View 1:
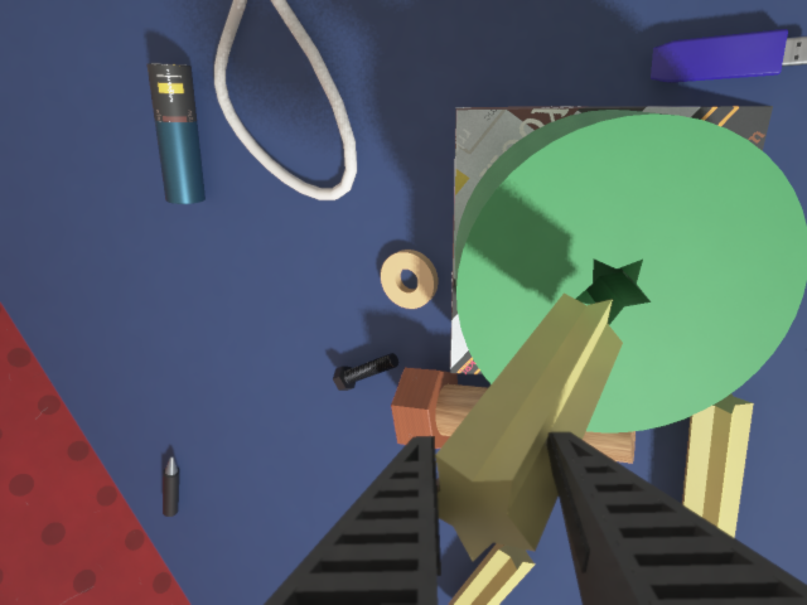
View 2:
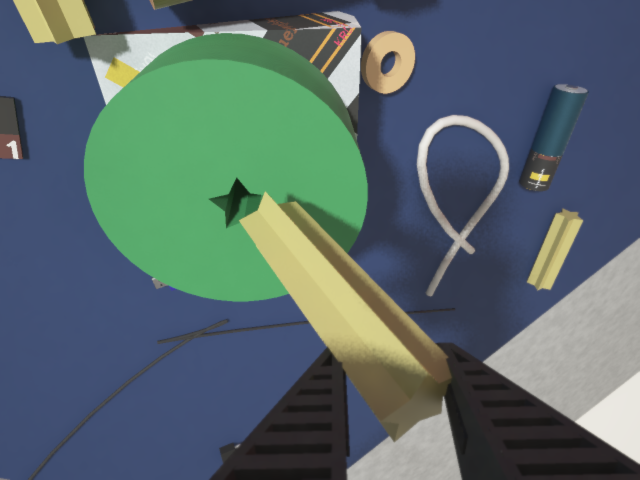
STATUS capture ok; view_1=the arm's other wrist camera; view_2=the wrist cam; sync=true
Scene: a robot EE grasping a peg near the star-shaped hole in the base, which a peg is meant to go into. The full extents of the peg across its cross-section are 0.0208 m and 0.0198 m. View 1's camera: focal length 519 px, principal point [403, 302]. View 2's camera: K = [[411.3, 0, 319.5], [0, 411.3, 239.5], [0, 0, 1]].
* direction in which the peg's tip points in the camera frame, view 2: [-0.48, -0.51, 0.71]
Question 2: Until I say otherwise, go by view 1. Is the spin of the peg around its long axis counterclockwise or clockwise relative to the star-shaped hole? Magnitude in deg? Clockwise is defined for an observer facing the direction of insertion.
2 degrees counterclockwise
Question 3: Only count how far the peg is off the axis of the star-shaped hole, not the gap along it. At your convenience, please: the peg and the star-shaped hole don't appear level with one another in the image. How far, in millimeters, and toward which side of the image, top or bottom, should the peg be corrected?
Toward the top, 5 mm
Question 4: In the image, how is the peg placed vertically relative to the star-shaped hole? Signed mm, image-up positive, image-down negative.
-5 mm
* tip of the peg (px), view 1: [585, 325]
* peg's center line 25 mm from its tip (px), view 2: [302, 259]
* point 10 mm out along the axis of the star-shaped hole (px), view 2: [238, 221]
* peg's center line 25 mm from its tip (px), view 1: [561, 363]
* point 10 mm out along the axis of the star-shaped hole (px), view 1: [623, 302]
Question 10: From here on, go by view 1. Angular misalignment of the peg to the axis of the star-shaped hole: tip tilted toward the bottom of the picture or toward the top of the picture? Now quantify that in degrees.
1 degree up
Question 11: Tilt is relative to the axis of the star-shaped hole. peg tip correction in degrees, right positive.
-26
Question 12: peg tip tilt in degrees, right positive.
26
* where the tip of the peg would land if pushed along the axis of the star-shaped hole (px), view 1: [572, 303]
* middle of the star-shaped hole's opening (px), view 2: [241, 206]
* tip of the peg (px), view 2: [269, 219]
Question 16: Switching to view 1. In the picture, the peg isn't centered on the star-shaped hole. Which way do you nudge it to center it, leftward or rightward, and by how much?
Rightward, 12 mm
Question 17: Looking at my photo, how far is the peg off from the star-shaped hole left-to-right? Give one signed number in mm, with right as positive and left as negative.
-12 mm
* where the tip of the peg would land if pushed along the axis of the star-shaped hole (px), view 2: [271, 194]
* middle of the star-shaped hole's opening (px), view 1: [613, 289]
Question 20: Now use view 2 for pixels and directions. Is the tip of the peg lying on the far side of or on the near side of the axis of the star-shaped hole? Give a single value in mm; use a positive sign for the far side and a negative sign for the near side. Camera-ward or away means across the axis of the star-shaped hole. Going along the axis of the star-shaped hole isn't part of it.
-7
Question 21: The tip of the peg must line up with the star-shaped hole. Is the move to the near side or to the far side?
far side
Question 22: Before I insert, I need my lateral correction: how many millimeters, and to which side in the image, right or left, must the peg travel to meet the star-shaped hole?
11 mm, left
